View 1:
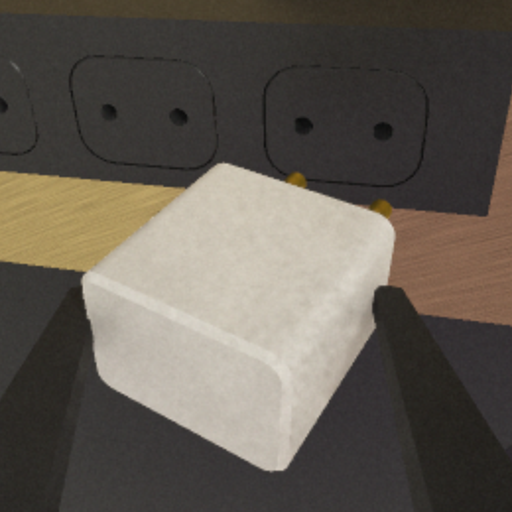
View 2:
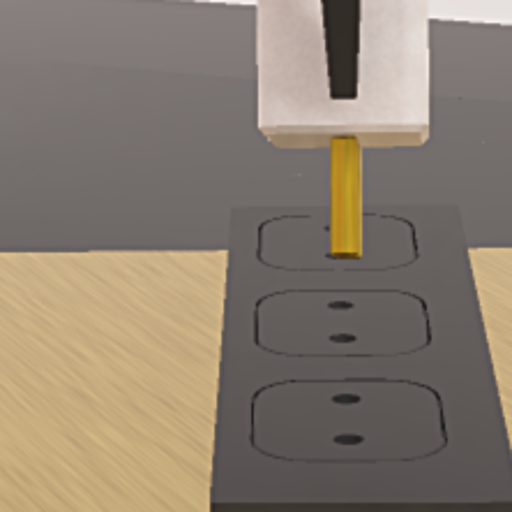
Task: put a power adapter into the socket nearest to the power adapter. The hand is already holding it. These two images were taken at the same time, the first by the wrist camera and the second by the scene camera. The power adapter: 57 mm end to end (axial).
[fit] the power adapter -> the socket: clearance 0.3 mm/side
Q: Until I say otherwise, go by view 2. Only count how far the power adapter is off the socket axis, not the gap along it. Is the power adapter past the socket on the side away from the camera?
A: No
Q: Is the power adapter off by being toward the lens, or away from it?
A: Toward the lens, 2.6 mm.
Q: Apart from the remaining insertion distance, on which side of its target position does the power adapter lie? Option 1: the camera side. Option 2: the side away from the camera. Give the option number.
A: 1
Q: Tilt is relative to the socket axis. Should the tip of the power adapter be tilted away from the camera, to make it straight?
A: Yes
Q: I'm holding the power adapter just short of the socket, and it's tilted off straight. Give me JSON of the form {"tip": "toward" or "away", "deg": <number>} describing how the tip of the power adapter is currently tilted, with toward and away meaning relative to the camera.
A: {"tip": "toward", "deg": 18.1}
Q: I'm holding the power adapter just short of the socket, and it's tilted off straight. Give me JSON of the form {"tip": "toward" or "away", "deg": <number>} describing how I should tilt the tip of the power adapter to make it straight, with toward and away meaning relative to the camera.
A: {"tip": "away", "deg": 18.1}
